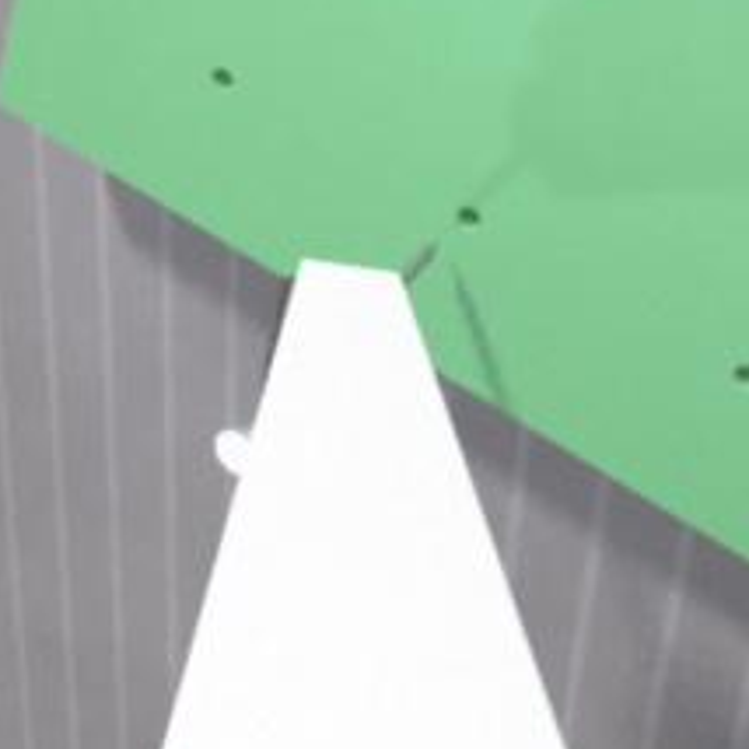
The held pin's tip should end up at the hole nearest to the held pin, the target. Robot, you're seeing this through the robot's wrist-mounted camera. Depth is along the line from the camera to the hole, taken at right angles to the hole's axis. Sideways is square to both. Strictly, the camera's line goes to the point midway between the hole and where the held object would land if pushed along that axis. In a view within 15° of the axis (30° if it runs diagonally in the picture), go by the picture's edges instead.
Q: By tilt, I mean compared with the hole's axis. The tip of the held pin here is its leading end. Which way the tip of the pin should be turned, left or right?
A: It should be turned to the left.
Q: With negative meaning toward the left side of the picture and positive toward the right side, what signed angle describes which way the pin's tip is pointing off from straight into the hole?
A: +5.0°
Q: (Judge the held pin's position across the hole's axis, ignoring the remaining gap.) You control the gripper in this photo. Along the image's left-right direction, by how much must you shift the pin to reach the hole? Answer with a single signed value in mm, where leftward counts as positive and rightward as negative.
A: -1.5 mm
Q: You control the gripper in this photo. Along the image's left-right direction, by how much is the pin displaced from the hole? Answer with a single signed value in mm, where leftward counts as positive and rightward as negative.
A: +1.5 mm
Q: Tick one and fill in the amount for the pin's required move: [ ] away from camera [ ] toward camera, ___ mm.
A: Toward camera, 4.4 mm
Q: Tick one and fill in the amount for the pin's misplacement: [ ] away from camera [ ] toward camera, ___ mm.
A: Away from camera, 4.4 mm
